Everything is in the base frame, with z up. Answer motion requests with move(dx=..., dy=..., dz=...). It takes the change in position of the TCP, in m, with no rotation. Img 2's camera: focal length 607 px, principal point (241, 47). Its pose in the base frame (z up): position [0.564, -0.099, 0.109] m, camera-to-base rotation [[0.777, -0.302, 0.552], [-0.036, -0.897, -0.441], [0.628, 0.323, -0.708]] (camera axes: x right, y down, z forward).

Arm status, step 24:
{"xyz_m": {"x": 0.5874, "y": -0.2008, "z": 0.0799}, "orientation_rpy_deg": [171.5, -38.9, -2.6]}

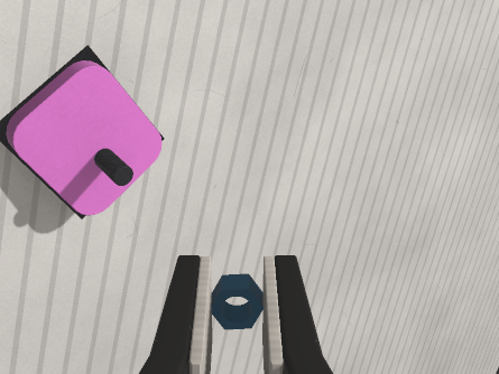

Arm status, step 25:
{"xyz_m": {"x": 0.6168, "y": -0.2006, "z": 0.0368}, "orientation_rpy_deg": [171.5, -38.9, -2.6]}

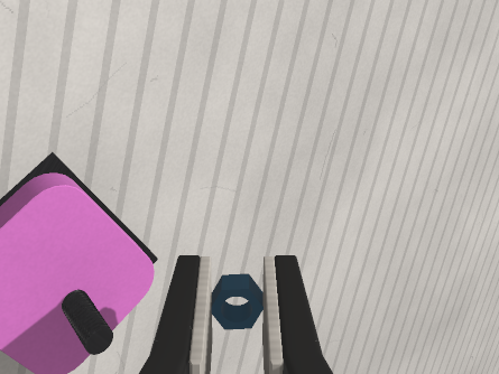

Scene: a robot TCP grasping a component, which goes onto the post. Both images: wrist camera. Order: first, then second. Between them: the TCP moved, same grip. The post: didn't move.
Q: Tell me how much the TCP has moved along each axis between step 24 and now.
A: {"x": 0.0294, "y": 0.0002, "z": -0.0431}

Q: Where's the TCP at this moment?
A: {"x": 0.6168, "y": -0.2006, "z": 0.0368}

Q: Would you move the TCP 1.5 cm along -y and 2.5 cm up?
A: move(dx=0.0000, dy=-0.0150, dz=0.0250)

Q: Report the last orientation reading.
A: [171.5, -38.9, -2.6]
